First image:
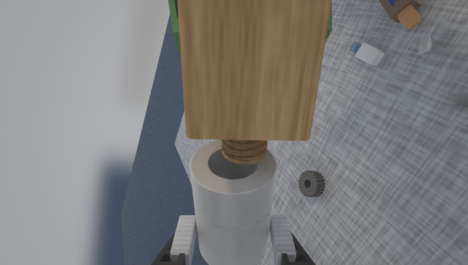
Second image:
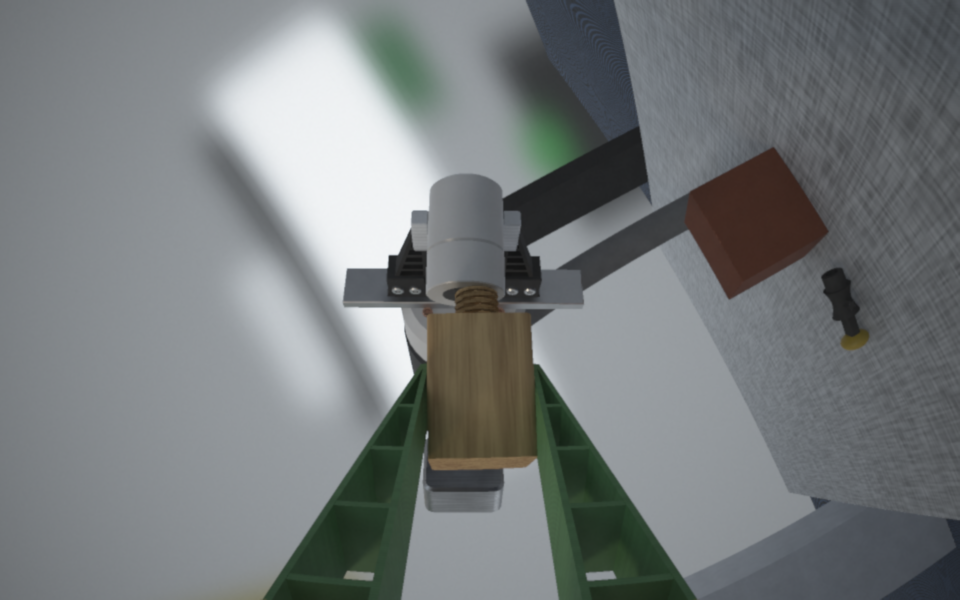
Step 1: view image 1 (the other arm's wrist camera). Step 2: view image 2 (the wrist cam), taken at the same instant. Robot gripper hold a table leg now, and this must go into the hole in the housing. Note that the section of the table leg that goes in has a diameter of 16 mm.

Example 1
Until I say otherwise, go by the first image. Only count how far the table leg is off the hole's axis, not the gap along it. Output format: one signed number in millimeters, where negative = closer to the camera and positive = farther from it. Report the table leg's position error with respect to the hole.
4.0
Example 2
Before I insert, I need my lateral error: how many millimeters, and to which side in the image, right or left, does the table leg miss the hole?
3.7 mm, right
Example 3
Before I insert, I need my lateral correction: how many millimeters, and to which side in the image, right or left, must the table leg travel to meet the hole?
3.7 mm, left
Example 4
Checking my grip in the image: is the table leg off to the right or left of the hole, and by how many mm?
Right, 3.7 mm
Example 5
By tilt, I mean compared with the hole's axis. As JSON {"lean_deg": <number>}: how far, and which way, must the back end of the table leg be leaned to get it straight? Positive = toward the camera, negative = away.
{"lean_deg": 6}
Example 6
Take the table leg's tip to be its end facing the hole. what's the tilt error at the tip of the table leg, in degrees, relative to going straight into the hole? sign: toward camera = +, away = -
+6°
